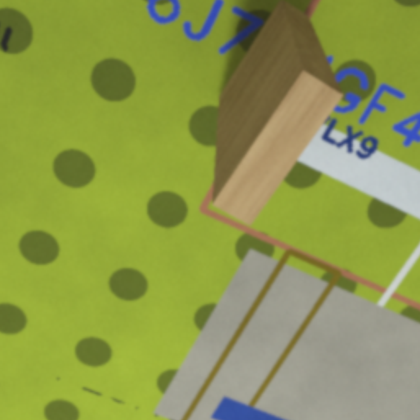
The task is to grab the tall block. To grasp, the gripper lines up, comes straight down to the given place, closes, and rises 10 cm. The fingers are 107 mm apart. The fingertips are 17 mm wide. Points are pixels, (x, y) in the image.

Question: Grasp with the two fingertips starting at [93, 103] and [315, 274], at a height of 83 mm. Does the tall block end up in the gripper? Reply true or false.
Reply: false
